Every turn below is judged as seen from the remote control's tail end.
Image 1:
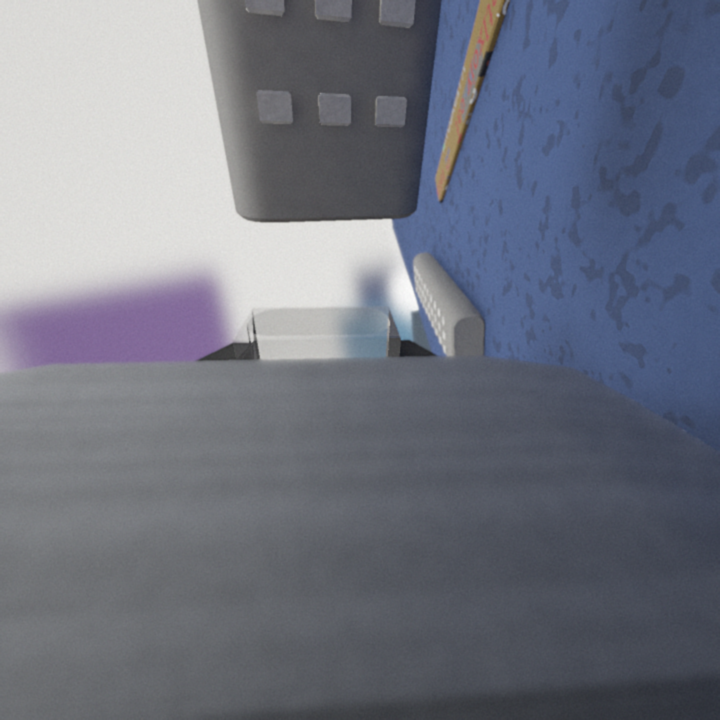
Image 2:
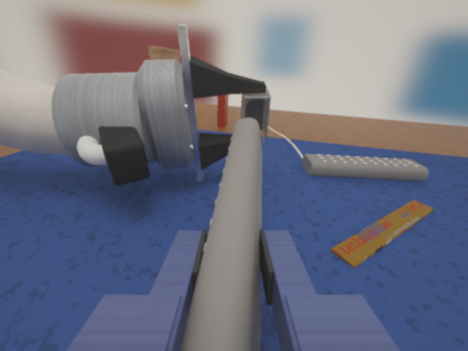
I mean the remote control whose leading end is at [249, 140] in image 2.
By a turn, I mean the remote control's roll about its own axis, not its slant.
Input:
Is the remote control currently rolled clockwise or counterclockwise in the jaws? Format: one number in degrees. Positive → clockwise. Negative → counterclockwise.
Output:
-10
